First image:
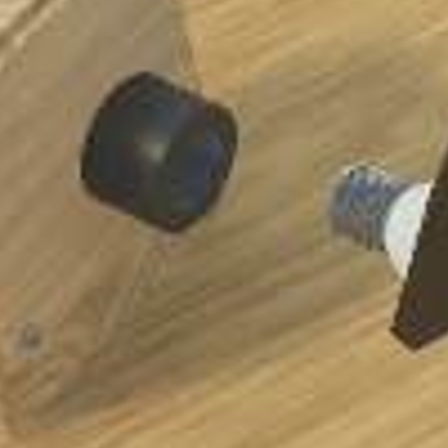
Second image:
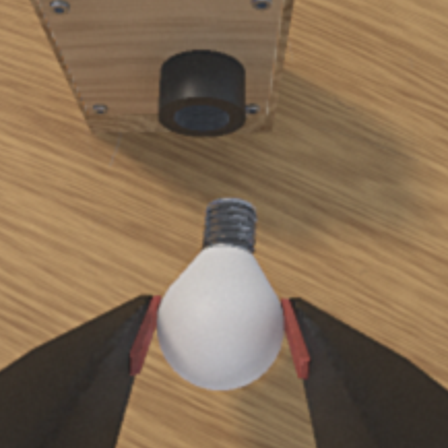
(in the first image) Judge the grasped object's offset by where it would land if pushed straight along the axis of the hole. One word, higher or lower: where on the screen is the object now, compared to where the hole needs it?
higher
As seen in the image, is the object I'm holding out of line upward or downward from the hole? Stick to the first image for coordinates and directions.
upward
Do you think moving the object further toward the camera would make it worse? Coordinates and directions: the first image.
No
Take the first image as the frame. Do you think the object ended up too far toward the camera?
No
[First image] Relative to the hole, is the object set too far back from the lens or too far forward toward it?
Too far back from the lens, 5 mm.
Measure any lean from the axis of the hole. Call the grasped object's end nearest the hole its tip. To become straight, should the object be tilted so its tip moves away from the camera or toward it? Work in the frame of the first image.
It should be tilted so its tip moves toward the camera.
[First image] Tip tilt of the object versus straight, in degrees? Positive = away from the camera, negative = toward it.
+10.3°
